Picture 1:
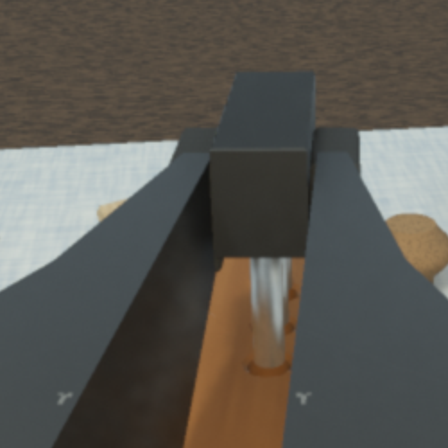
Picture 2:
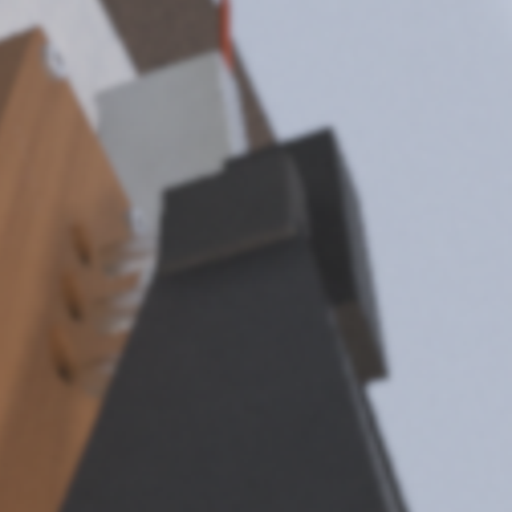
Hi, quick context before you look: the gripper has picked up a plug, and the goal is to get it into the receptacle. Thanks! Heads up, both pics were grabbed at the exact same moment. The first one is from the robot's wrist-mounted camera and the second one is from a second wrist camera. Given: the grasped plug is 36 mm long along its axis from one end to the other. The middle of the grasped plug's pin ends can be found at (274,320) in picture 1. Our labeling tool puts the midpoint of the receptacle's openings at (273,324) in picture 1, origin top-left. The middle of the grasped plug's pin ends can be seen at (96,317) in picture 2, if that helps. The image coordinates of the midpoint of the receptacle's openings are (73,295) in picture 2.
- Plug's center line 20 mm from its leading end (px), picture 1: (270,206)
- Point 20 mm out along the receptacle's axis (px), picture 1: (270,215)
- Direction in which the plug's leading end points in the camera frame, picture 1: [0.01, 0.93, 0.37]
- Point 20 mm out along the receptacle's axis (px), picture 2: (209,256)
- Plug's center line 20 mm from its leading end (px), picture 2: (238,277)
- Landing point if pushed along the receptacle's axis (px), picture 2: (70,324)
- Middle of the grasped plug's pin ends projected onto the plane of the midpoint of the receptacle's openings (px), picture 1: (275,341)
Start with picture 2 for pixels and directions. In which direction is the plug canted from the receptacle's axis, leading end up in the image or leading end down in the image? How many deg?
0.0°
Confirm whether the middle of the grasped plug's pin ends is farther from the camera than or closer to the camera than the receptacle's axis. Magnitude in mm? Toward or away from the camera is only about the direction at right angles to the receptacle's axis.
4 mm closer
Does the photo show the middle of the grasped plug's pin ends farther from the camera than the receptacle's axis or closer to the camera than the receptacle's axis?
Closer
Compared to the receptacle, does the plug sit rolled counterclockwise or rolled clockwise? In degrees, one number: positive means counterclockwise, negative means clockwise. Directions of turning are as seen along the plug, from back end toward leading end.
+0.6
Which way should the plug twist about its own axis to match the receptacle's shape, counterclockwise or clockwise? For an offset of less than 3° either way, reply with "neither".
neither
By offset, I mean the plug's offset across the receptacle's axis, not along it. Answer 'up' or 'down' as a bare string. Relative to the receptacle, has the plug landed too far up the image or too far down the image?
down
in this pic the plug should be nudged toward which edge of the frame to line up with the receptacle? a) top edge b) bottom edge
a
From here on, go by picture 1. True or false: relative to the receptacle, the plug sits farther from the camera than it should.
False
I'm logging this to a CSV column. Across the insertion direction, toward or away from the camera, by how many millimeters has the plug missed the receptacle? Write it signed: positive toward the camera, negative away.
5
